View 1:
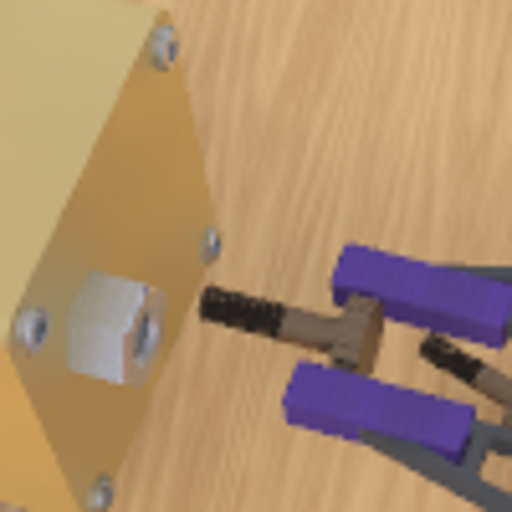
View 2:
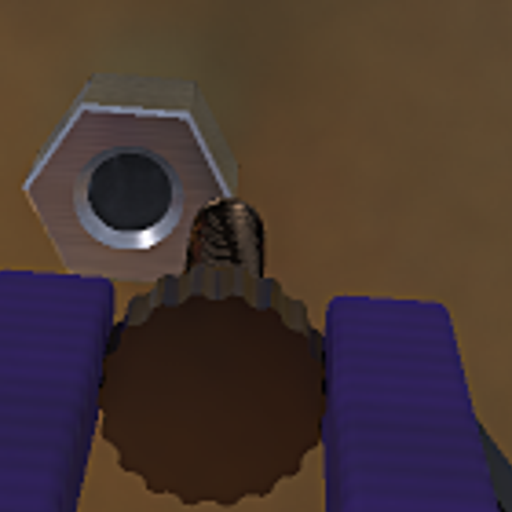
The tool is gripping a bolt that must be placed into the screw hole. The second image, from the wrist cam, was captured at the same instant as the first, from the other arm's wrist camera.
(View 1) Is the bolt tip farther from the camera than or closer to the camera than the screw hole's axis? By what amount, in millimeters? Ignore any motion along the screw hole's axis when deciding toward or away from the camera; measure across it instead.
farther, 4 mm
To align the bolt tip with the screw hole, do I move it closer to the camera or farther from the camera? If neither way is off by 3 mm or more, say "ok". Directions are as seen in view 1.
closer
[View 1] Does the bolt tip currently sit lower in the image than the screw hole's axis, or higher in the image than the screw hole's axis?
higher
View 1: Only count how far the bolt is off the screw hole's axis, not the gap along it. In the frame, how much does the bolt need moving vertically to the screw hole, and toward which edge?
8 mm, toward the bottom edge
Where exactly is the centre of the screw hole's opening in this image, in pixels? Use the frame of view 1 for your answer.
[146, 337]
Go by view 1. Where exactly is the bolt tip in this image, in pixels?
[204, 302]
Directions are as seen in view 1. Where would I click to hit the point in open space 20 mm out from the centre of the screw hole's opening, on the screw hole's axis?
[268, 370]
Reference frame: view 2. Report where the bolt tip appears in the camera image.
[227, 230]
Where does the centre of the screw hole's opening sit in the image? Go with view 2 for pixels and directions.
[128, 197]
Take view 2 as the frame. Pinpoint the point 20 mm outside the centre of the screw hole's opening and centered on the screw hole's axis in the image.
[100, 301]
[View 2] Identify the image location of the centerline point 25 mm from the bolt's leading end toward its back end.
[214, 384]
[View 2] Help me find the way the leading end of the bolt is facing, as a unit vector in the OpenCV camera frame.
[-0.03, -0.21, 0.98]
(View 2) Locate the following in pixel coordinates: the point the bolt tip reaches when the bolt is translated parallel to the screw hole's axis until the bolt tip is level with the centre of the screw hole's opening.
[230, 200]
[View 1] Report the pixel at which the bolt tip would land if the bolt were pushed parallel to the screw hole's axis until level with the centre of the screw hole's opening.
[165, 291]
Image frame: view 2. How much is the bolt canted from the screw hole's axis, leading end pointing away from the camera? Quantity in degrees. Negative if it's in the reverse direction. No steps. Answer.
0
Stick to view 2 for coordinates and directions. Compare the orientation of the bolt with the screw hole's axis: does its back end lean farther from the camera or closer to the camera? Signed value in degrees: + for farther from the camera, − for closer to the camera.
0
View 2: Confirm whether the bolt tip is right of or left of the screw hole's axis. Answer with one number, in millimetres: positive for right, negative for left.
+8
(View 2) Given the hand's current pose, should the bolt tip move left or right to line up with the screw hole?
left
